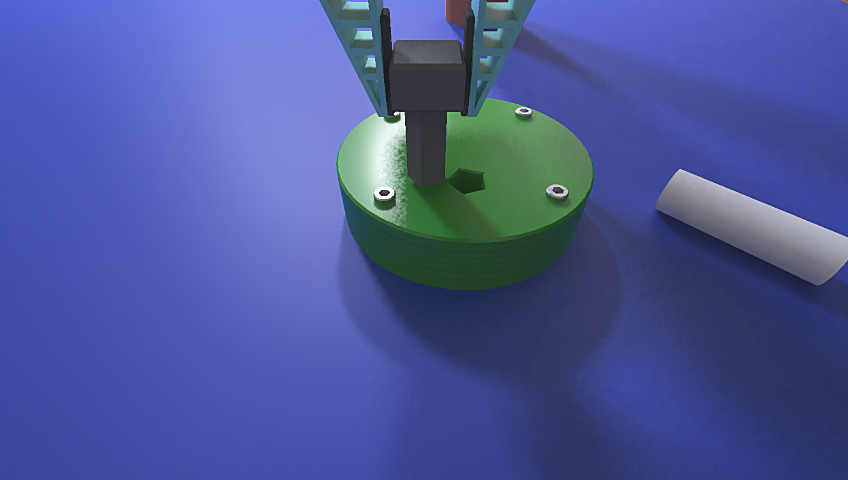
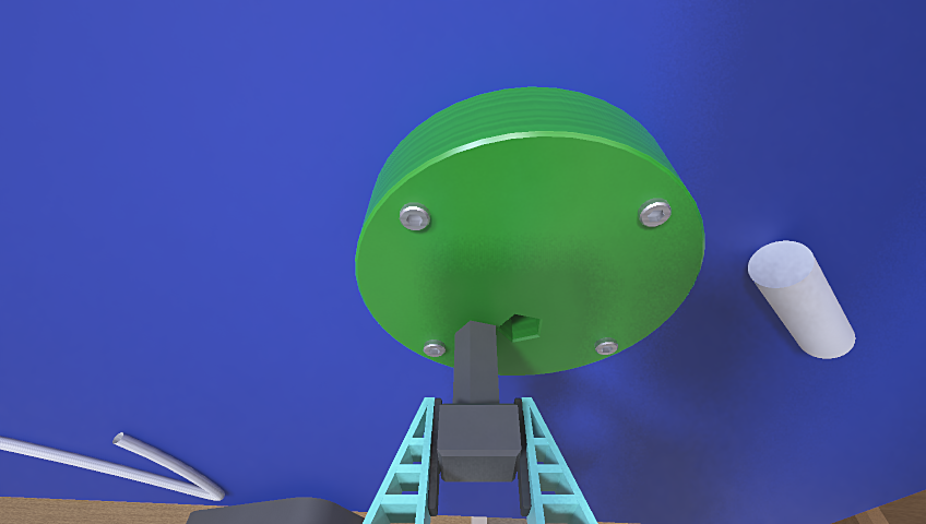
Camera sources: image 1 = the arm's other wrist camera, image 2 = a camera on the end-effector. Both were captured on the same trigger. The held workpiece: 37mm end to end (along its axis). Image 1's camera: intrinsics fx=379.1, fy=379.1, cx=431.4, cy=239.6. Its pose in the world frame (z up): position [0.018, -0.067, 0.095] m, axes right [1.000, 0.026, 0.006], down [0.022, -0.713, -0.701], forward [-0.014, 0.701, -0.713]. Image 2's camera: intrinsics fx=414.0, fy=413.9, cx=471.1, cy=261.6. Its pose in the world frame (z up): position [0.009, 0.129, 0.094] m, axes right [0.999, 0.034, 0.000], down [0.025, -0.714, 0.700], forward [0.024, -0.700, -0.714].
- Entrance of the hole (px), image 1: (468, 180)
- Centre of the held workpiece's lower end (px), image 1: (427, 175)
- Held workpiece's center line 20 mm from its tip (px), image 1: (427, 116)
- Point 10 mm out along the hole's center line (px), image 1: (470, 153)
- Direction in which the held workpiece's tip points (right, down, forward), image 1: [-0.01, 0.70, 0.71]
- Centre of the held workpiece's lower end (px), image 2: (477, 333)
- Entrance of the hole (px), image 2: (521, 328)
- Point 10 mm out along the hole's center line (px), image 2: (524, 358)
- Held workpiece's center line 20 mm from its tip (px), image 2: (477, 398)
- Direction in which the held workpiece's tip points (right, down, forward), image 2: [0.00, -0.70, 0.71]
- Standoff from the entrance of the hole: 1.8 mm
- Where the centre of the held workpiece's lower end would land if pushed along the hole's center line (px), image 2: (477, 328)
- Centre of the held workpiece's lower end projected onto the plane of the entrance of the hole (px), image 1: (427, 180)
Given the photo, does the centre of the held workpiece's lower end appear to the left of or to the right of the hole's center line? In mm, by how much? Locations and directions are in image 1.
Left, 12.8 mm
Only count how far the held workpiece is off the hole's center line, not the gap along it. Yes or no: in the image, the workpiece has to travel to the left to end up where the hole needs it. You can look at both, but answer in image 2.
No
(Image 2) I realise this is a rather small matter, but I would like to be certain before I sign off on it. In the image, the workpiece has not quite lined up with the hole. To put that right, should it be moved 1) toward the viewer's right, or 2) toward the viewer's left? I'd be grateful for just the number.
1
